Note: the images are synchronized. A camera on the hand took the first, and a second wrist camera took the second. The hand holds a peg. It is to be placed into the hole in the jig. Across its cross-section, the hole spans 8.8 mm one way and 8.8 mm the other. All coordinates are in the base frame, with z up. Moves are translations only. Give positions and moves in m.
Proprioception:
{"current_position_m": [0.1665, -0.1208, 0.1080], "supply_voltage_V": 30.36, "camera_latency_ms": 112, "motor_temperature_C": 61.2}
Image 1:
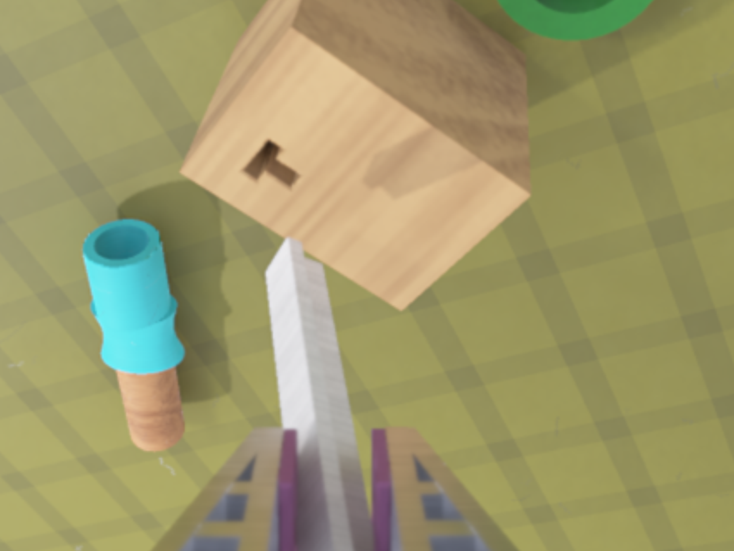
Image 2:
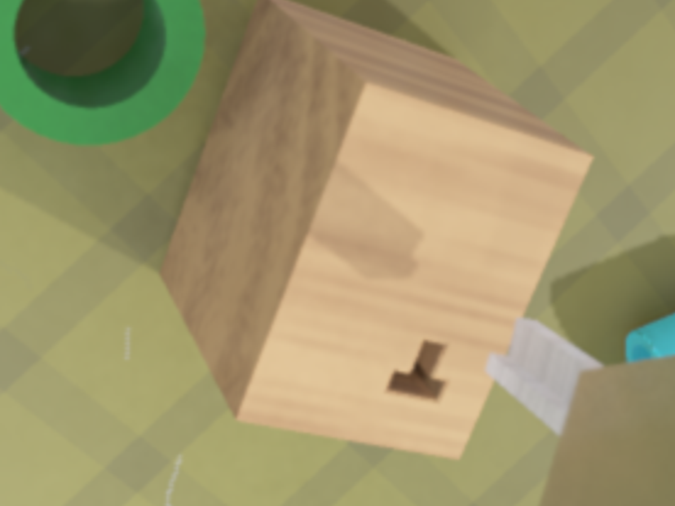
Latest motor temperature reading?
61.2 C

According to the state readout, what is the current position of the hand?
[0.1665, -0.1208, 0.1080]
